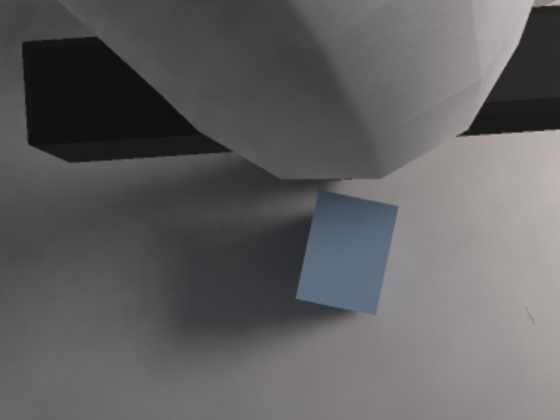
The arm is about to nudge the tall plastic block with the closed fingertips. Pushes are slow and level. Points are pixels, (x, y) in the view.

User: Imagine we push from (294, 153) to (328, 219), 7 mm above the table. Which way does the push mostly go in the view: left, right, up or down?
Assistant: down

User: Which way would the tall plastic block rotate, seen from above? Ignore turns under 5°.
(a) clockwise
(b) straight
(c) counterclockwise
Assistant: b
